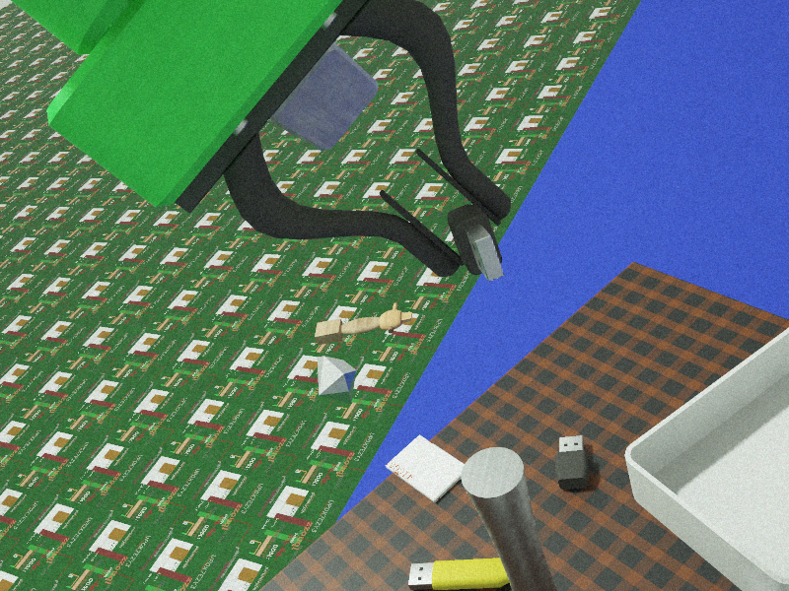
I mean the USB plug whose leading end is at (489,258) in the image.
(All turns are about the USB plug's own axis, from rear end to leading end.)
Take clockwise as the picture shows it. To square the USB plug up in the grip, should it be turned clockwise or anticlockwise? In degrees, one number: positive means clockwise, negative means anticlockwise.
-28
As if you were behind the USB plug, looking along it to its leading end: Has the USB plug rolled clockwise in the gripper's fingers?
No
